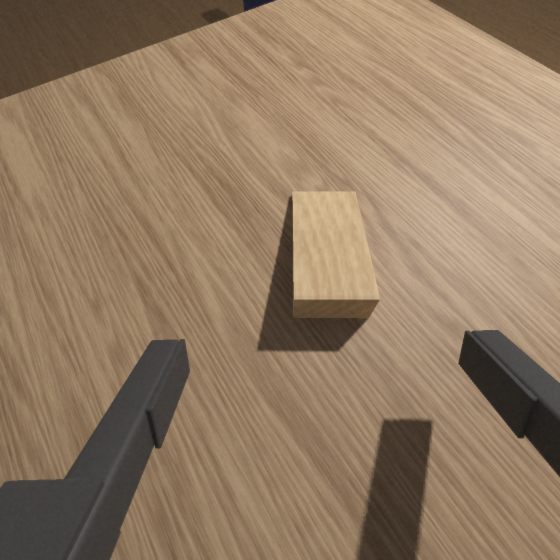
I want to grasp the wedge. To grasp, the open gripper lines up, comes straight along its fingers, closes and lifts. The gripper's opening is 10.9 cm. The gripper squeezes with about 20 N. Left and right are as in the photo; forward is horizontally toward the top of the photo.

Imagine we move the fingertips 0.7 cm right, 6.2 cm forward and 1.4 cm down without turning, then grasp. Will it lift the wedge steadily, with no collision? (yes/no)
yes

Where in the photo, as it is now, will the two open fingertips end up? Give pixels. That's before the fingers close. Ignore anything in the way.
[224, 244] and [434, 237]
